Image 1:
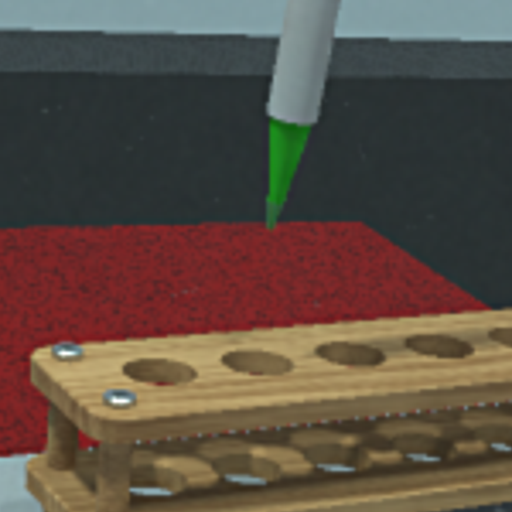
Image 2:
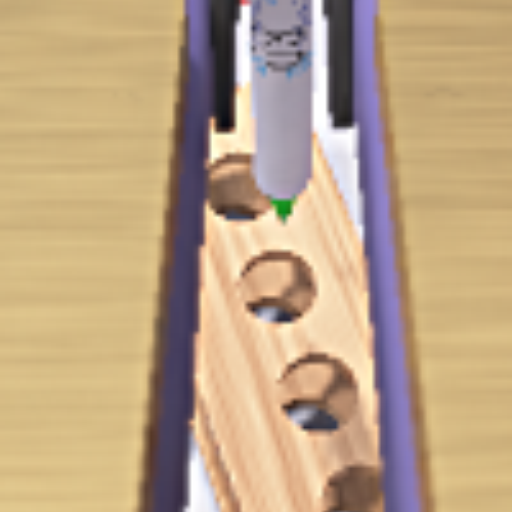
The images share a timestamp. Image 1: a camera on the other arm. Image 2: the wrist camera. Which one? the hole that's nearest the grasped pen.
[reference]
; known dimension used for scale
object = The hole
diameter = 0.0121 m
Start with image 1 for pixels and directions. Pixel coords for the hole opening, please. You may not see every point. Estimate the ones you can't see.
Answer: (257, 362)
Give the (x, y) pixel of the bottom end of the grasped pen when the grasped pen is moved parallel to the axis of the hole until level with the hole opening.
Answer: (256, 364)
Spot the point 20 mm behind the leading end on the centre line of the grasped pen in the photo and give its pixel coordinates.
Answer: (294, 104)
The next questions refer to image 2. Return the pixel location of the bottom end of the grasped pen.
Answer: (283, 221)
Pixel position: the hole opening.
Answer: (278, 286)
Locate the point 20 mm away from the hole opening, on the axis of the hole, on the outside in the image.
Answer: (287, 230)
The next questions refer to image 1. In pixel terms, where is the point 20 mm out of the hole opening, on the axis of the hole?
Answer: (270, 242)
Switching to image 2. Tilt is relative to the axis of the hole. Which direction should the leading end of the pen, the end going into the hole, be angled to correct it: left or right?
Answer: left
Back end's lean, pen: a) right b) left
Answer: b
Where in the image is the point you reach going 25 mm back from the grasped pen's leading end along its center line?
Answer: (282, 152)
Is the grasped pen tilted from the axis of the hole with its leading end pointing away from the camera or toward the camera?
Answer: Away
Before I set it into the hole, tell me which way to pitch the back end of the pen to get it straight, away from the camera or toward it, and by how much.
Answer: Away from the camera by 4°
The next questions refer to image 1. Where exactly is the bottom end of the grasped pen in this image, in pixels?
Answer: (270, 229)
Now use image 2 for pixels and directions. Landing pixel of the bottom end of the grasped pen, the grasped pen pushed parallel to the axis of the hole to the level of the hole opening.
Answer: (273, 284)
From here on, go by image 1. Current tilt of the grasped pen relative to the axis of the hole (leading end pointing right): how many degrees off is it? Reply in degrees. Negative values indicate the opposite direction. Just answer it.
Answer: -5
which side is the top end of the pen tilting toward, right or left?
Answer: right
